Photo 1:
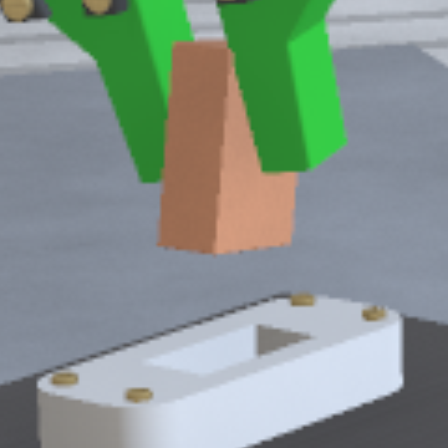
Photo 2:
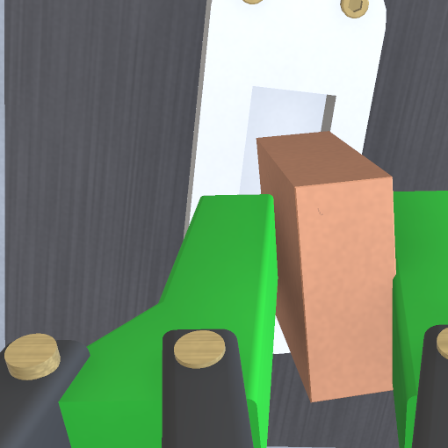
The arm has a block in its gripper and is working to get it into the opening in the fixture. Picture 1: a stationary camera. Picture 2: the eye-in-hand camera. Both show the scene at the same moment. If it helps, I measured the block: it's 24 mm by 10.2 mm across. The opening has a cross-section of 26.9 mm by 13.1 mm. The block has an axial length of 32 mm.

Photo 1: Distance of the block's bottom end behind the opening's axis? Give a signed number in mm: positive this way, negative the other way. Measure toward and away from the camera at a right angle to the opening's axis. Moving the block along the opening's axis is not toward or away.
0
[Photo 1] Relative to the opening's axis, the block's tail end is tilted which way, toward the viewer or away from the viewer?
away
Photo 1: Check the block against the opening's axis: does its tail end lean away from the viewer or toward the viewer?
away
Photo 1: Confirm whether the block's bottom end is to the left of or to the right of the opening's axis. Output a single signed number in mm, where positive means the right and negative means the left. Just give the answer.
0
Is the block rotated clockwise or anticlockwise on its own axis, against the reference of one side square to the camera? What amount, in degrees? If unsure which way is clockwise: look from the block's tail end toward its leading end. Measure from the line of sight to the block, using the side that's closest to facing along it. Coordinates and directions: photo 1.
30 degrees clockwise
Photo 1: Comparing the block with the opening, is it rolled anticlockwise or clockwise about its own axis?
anticlockwise
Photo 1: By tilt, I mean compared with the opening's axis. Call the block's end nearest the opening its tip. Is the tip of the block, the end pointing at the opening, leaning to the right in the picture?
No
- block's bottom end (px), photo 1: (225, 245)
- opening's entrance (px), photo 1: (229, 349)
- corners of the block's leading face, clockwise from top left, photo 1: (157, 246), (235, 236), (291, 244), (214, 255)
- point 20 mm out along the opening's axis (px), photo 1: (224, 227)
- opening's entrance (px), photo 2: (282, 173)
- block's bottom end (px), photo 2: (299, 218)
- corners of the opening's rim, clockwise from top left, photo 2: (252, 85), (336, 95), (309, 251), (232, 246)
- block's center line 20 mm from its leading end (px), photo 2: (327, 259)
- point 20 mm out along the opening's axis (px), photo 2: (300, 224)
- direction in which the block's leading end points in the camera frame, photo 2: [-0.20, -0.29, 0.94]
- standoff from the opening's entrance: 17 mm
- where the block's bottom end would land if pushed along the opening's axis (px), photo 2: (283, 175)
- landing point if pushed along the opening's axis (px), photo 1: (229, 349)
